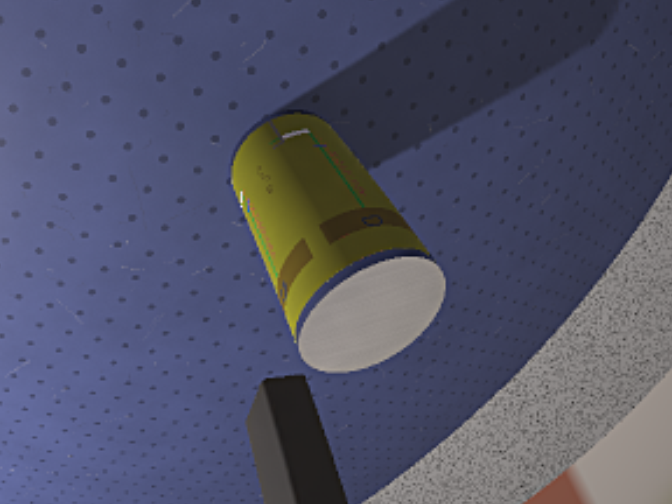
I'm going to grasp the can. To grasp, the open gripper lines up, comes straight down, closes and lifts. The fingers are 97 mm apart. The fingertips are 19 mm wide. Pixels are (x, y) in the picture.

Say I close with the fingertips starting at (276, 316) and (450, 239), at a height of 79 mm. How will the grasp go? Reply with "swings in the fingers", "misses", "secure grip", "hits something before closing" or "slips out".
slips out
